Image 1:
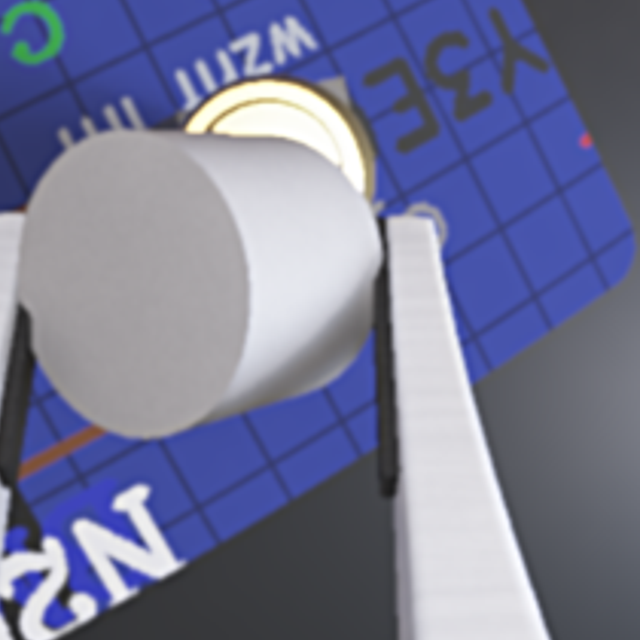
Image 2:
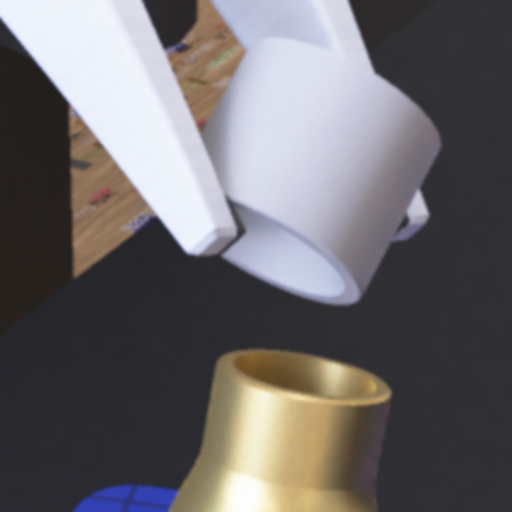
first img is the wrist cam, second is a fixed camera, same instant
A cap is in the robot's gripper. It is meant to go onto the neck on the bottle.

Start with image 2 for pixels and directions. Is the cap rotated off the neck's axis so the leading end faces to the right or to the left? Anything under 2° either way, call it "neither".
Left

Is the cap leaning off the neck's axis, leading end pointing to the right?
No

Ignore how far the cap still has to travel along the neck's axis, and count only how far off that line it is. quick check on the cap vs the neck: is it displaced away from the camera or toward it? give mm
away from the camera, 5 mm

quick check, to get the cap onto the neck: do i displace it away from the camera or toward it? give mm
toward the camera, 5 mm

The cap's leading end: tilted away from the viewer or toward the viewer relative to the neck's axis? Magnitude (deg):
Toward, 28.2°

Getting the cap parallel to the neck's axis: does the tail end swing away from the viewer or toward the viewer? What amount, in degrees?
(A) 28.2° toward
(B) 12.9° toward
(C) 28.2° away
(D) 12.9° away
A
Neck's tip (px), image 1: [266, 175]
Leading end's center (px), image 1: [267, 265]
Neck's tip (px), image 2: [304, 374]
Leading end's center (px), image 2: [263, 248]
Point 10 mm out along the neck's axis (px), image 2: [317, 300]
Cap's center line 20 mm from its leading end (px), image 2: [331, 121]
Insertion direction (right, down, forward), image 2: [-0.17, 0.96, 0.21]
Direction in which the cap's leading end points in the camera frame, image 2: [-0.46, 0.85, -0.27]
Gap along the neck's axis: 1.5 cm
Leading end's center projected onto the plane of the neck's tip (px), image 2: [244, 353]
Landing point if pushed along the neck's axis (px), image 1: [271, 257]
